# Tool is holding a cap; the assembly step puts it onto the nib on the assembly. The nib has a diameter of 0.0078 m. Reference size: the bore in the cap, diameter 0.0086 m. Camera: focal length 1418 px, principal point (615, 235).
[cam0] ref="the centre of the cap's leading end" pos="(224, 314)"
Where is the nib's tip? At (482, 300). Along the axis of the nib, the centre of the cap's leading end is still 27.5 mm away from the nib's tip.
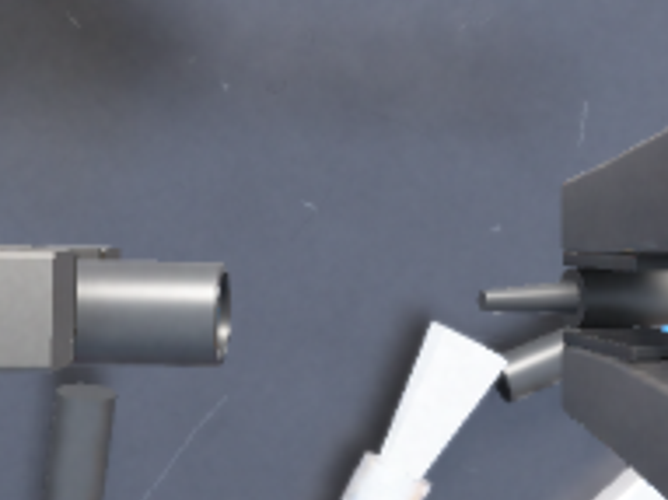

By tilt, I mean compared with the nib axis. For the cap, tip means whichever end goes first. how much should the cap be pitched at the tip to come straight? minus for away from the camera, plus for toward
-20°
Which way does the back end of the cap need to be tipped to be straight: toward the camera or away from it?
The back end needs to be tipped toward the camera.
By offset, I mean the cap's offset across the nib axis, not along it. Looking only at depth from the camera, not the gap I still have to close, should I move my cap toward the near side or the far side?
Toward the near side.
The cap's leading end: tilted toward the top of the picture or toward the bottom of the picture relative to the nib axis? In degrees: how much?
down, 3 degrees
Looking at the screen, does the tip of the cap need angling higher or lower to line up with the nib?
Higher
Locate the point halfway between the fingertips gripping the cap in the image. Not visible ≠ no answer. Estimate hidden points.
(89, 303)
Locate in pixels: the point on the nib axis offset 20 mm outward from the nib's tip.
(301, 306)
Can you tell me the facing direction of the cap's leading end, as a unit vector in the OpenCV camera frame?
[0.99, 0.02, 0.14]
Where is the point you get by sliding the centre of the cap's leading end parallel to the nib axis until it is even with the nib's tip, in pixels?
(477, 306)
